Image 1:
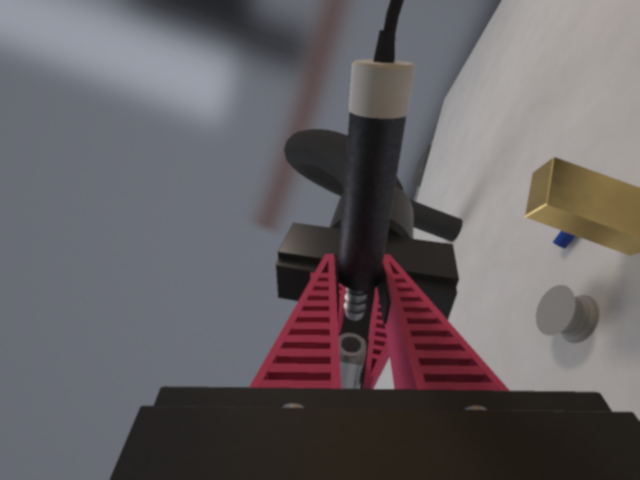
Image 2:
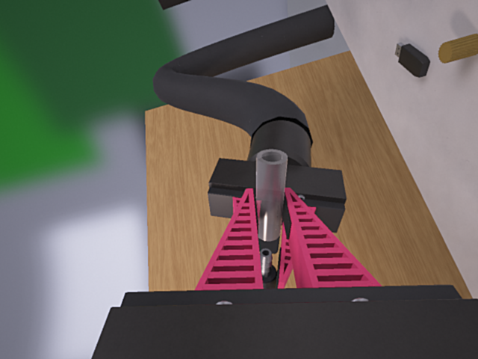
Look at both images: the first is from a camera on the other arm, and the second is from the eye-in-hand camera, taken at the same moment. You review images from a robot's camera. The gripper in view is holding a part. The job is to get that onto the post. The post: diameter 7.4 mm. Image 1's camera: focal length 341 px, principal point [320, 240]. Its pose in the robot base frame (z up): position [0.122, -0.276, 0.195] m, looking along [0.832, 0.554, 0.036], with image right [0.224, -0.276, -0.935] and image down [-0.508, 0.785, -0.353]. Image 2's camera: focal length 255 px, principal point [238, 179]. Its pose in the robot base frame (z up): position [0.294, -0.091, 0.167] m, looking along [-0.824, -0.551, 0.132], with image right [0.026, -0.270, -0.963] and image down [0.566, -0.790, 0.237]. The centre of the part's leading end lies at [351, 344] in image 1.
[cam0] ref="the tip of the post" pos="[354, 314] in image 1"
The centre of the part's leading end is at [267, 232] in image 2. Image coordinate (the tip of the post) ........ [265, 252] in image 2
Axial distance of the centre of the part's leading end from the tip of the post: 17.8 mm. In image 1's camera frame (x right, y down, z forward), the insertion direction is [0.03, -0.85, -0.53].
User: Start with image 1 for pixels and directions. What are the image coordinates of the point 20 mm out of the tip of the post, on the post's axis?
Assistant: [349, 353]

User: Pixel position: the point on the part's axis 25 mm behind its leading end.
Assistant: [345, 385]

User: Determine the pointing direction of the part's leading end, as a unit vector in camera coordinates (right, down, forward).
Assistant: [0.04, -0.85, -0.53]

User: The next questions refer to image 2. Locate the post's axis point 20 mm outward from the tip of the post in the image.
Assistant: [267, 224]

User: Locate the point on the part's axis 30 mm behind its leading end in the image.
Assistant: [270, 178]

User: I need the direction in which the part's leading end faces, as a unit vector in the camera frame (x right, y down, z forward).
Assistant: [0.03, 0.82, 0.57]

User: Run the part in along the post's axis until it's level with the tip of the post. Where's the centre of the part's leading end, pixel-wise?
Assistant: [266, 257]

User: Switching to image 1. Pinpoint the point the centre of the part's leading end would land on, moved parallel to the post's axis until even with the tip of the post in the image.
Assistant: [355, 309]

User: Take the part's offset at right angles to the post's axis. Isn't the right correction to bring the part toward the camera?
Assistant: Yes

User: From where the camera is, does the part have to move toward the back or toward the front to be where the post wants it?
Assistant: front
